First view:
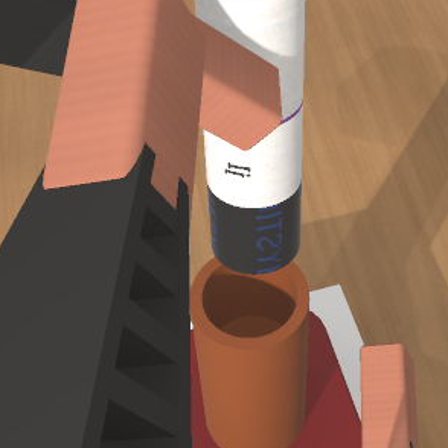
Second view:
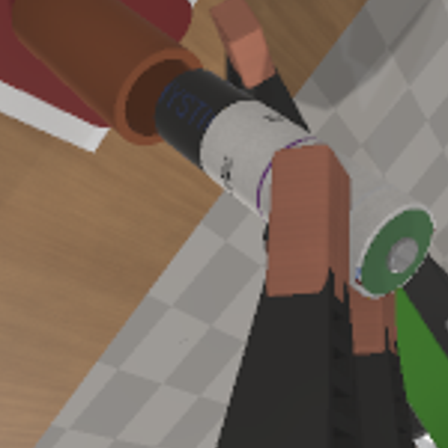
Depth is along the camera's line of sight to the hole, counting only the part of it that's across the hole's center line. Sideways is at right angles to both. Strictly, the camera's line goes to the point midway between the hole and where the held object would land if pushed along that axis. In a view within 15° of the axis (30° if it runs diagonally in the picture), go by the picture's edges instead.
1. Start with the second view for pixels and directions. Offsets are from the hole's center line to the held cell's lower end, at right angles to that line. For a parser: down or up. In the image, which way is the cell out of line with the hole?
up

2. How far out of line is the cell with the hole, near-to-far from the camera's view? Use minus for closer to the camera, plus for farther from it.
-3 mm

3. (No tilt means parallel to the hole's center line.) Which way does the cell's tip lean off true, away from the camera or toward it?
Away

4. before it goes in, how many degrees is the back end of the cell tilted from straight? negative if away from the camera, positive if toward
+8°

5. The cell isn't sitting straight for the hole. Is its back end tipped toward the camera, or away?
Toward

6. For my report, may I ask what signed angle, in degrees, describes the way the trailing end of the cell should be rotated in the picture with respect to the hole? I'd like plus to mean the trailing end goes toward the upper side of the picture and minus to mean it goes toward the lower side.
-2°

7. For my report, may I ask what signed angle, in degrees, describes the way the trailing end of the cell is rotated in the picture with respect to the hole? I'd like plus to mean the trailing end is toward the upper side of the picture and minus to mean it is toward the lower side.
+2°

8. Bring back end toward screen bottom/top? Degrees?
Toward screen bottom, 2°
